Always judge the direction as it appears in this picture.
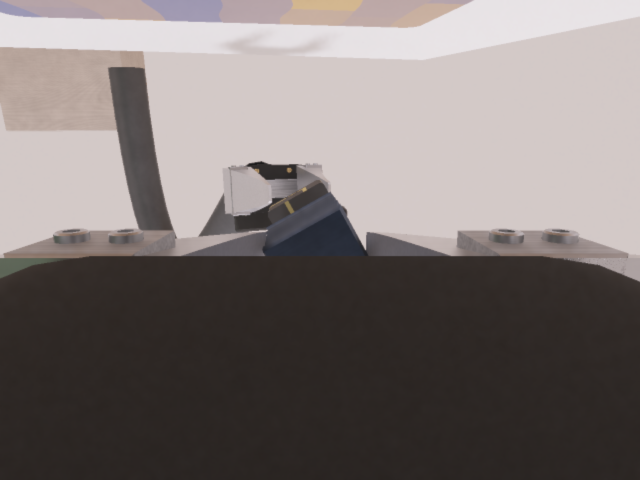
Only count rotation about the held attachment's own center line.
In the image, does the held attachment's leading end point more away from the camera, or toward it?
away

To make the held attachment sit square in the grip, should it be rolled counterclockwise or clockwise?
clockwise
